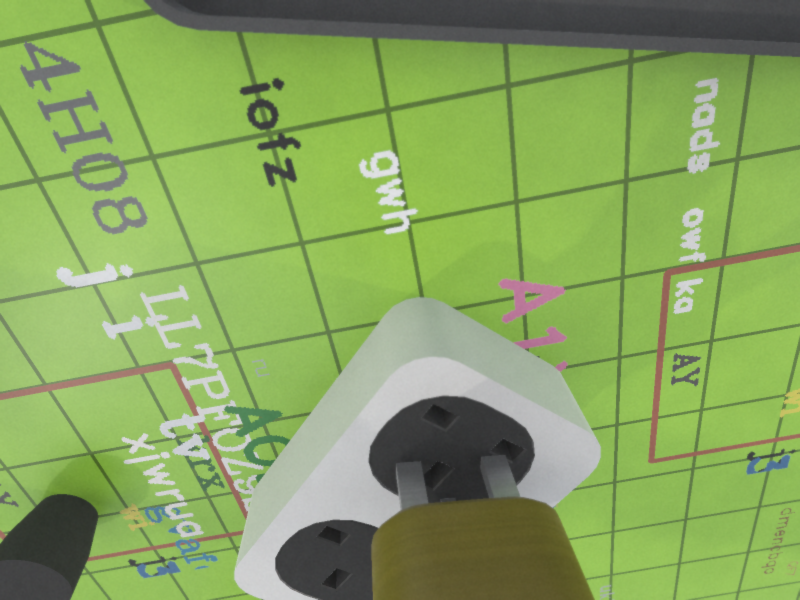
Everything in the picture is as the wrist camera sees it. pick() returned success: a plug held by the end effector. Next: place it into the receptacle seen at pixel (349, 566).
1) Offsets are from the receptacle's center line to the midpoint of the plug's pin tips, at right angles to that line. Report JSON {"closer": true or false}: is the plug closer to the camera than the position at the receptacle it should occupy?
{"closer": true}

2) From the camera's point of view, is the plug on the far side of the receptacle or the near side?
The near side

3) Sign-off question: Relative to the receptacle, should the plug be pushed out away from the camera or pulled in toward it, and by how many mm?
Out away from the camera, 31.0 mm

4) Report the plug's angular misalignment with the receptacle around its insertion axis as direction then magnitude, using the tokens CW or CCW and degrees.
CCW 34

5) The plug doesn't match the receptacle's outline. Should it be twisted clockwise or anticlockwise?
clockwise

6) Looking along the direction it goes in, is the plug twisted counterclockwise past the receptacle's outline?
Yes.

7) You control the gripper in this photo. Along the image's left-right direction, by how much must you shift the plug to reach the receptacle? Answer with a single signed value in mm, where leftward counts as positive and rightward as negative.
+29.2 mm

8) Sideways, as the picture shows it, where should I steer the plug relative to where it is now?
Further left

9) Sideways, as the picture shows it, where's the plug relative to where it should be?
Too far right

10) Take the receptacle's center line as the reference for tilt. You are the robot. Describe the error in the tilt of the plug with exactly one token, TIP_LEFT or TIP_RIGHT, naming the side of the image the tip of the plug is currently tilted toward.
TIP_LEFT
